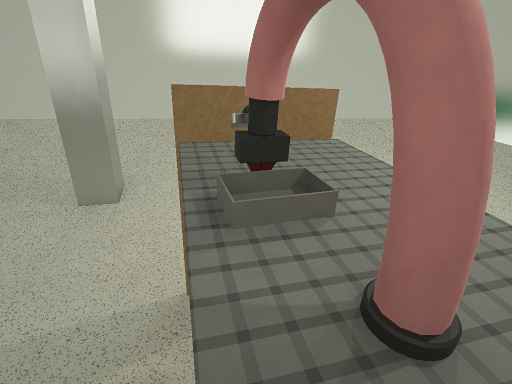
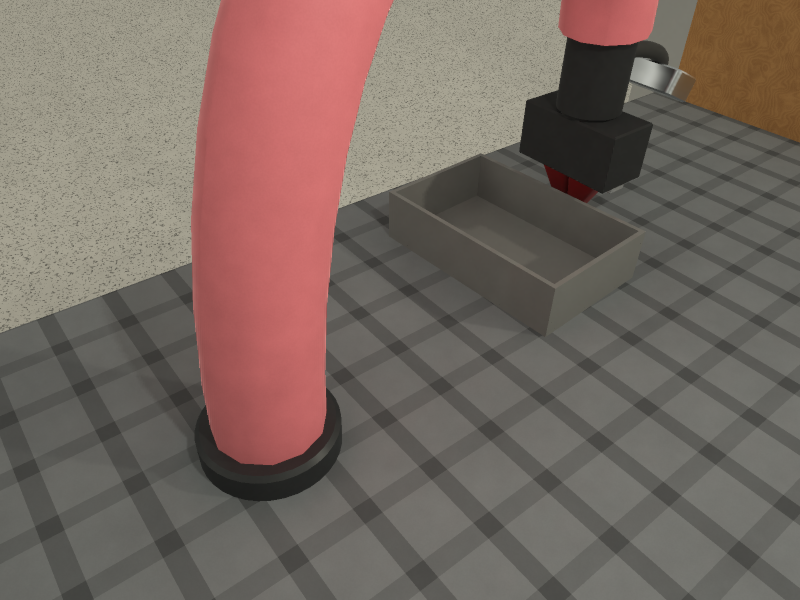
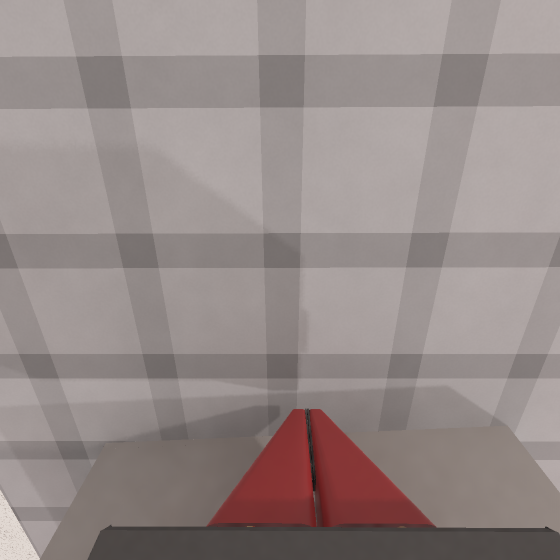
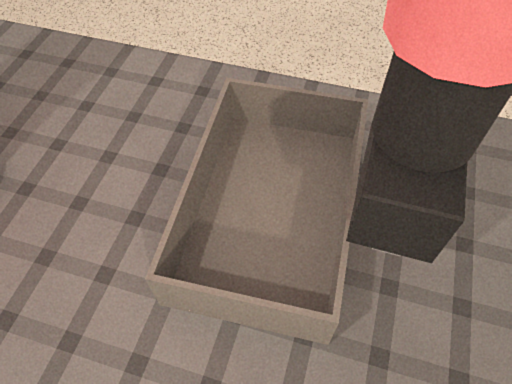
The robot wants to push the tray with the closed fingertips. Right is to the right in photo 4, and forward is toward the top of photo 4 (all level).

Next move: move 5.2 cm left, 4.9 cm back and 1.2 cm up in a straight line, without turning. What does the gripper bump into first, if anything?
The tray
